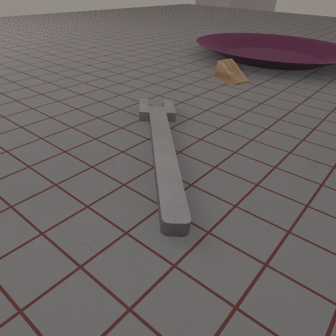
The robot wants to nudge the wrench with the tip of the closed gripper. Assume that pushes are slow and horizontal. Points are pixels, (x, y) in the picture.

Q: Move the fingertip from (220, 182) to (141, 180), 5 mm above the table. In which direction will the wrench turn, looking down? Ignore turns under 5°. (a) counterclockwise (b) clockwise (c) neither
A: b
